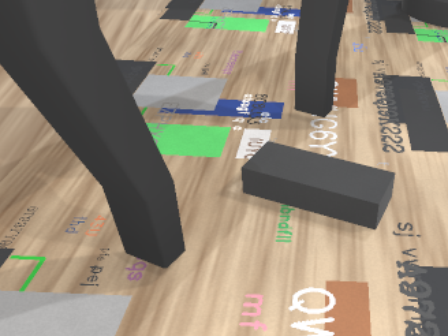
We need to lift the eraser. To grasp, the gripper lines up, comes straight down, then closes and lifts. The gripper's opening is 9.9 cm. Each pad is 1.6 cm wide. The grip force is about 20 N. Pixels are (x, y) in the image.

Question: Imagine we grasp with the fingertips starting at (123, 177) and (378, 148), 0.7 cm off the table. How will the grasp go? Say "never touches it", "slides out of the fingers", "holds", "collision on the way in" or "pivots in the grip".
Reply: slides out of the fingers
